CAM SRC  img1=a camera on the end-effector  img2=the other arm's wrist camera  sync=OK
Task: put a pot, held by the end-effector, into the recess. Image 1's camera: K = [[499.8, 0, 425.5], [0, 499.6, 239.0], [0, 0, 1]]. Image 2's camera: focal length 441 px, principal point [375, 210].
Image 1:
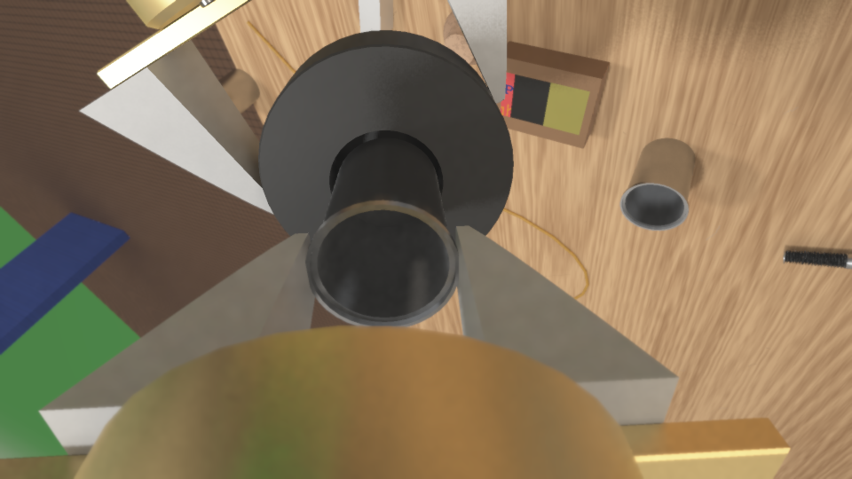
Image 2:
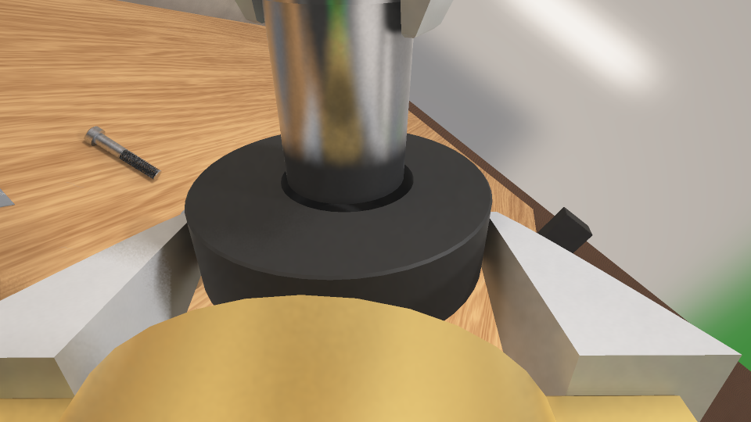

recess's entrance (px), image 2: [347, 177]
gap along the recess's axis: 1 mm
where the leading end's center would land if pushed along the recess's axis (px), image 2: [345, 177]
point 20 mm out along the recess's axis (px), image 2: [345, 107]
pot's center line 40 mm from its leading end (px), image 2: [340, 20]
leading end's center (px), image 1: [387, 185]
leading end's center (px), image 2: [345, 174]
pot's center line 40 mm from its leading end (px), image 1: [384, 255]
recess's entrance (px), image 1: [386, 184]
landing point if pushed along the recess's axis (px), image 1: [388, 184]

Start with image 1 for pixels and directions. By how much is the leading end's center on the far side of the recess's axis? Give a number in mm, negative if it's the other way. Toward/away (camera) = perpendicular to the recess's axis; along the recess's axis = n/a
0
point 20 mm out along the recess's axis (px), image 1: [384, 215]
